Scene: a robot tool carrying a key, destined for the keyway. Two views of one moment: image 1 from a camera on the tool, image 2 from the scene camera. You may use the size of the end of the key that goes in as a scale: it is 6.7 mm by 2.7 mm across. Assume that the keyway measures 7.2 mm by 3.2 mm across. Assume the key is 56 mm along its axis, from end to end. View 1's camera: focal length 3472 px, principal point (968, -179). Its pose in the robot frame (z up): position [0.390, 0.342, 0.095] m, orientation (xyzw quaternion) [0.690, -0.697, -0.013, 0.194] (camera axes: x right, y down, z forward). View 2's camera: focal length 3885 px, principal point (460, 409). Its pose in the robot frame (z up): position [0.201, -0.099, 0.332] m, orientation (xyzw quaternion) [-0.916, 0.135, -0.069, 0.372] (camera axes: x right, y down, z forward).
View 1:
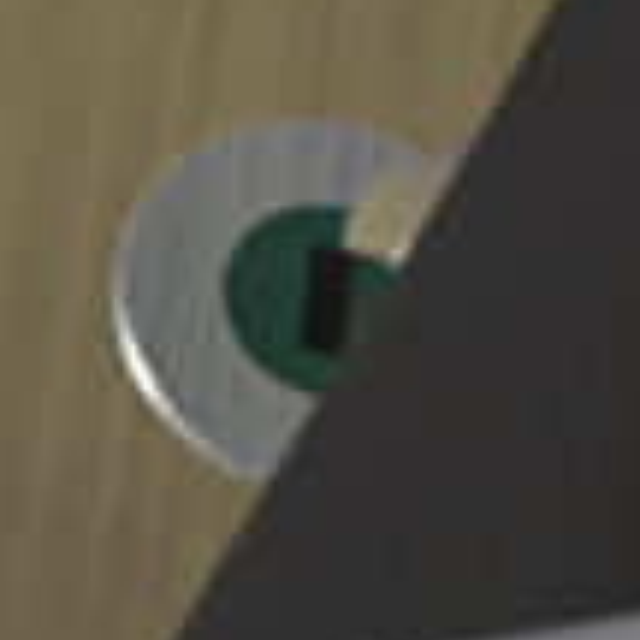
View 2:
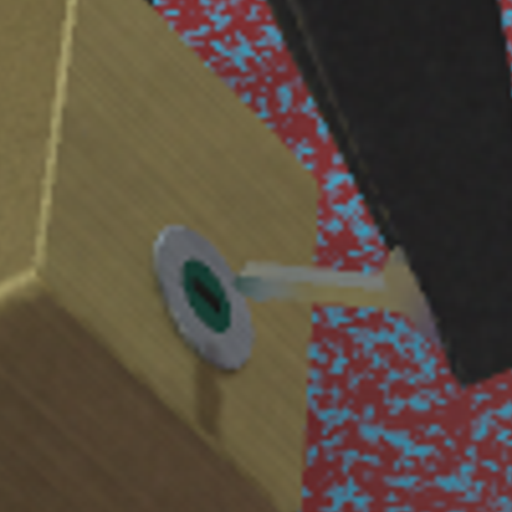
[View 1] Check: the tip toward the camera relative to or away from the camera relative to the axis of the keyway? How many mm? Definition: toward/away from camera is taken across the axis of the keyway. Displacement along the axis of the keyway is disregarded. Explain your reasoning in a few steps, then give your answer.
View 1: tip at (364, 245), keyway at (331, 301)
View 2: tip at (239, 280), keyway at (206, 296)
Let g be the gap along the axis, d the offset away from view 1's camera, and s the offset to the right in view 1
s ≈ 0.0 mm
In view 1 it looks 3.6 mm out along the axis: 0.54 g + 0.84 d = 3.6
In view 2 it looks 5.6 mm out along the axis: 0.89 g + 0.12 d - 0.44 s = 5.6
Solving: g = 6.3 mm, d = 0.3 mm
Answer: Away, 0.3 mm
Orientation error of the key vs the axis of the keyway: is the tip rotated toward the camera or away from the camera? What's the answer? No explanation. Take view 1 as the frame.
Toward
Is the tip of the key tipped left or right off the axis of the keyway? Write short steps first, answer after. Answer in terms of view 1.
Tip at (364, 245)
10 mm back along its center line: (496, 163)
If it were straight, that would be at (417, 156)
The difference has a component of 72.0 px right
At about 18.25 px/mm, that's 72.0 / 18.25 = 3.9 mm
Its tail end leans asin(3.9 / 10) = 23° that way, so its tip points left
Answer: Left
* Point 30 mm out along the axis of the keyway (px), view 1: (494, 25)
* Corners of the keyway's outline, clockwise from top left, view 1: (311, 241), (364, 253), (351, 361), (297, 350)
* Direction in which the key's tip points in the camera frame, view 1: [-0.79, 0.50, 0.35]
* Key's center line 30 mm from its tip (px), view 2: (389, 296)
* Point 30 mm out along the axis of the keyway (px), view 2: (361, 216)
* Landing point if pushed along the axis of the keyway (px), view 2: (207, 297)
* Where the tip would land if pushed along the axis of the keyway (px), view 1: (333, 298)
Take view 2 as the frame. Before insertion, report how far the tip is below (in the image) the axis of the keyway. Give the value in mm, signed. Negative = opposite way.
0.2
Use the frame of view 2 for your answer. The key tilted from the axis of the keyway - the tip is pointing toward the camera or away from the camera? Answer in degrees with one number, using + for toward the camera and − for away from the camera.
-19
